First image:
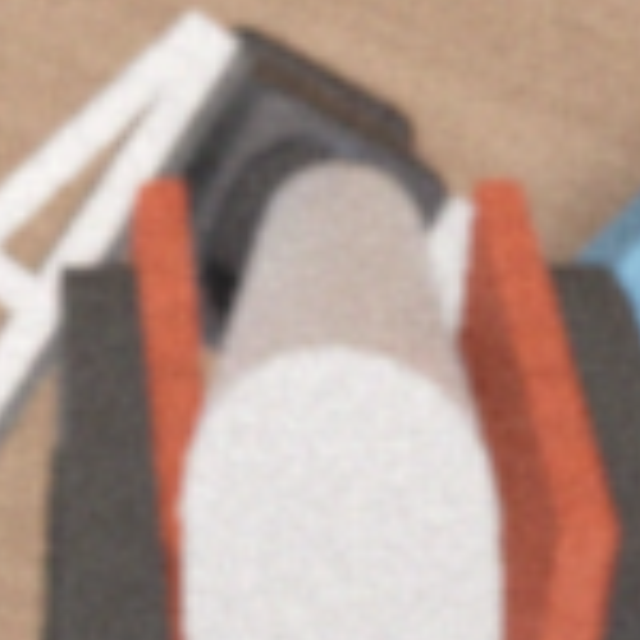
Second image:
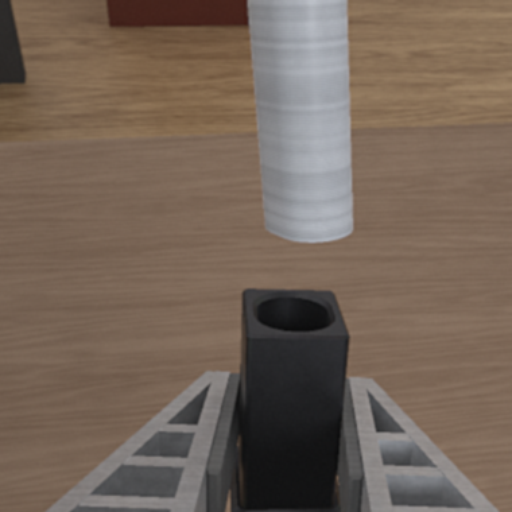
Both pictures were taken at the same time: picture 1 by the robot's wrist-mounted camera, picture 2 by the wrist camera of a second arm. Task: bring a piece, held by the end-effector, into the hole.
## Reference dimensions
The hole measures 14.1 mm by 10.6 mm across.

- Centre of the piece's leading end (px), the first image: [344, 276]
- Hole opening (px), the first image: [298, 248]
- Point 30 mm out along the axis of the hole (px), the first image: [340, 338]
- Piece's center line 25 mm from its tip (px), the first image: [343, 333]
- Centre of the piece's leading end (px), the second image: [308, 227]
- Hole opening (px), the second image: [293, 310]
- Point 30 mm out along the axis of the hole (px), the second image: [305, 98]
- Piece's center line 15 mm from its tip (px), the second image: [302, 118]
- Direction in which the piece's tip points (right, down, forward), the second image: [0.04, 0.89, 0.46]
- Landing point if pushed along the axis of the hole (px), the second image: [303, 307]
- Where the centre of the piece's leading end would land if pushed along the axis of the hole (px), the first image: [326, 244]
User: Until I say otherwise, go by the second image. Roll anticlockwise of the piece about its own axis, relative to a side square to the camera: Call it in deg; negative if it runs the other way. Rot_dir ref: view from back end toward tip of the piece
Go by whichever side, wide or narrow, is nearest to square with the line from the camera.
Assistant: 34
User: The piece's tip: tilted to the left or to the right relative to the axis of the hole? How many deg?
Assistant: 6° right
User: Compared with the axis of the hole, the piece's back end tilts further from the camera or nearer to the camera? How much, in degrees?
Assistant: 1° nearer
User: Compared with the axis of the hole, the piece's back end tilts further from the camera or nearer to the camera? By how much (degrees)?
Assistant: 1° nearer
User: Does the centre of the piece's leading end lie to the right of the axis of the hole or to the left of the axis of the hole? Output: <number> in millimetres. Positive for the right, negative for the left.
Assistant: 1.4
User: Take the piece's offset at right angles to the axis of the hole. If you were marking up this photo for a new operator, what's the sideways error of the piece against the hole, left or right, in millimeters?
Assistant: Right, 1.4 mm
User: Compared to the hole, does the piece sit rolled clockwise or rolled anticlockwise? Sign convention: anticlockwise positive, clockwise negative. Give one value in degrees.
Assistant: 29
